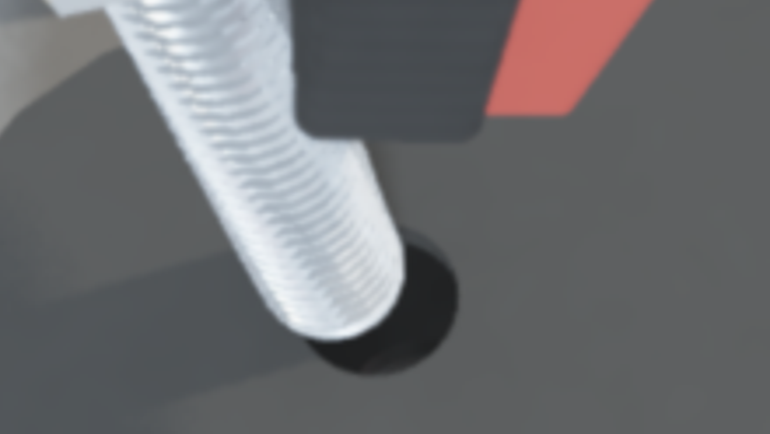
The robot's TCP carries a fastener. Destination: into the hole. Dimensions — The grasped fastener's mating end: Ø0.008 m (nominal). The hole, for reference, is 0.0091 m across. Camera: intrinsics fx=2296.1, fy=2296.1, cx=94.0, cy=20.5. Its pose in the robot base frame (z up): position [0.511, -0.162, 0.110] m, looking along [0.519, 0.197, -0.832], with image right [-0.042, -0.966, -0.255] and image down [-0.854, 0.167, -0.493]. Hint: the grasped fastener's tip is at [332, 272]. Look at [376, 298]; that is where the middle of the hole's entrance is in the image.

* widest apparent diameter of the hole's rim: 166 px
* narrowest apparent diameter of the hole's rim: 151 px
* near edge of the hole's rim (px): [405, 370]
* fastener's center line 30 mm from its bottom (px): [220, 30]
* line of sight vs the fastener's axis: 22°
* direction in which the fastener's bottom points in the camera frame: [0.25, 0.44, 0.86]
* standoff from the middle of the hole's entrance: 1.9 mm
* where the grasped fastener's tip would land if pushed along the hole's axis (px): [338, 286]
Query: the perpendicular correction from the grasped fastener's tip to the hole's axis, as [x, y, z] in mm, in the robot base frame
[-1.0, -2.0, 0.0]
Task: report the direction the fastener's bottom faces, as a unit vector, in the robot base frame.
[0.06, 0.00, -1.00]
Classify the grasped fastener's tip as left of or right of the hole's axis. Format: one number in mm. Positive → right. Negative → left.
-1.7
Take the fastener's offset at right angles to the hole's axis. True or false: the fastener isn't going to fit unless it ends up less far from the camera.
True
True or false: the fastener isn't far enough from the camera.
False
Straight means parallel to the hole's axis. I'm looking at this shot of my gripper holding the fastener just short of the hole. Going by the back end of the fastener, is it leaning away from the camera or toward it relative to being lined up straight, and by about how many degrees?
Toward the camera, 3°
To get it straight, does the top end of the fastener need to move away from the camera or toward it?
Away
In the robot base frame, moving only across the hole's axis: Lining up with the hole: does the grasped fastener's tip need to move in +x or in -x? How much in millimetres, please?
-x, 1.0 mm
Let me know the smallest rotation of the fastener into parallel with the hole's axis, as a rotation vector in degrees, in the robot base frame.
[0, 3, 0]
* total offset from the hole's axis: 2.2 mm
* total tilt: 3°
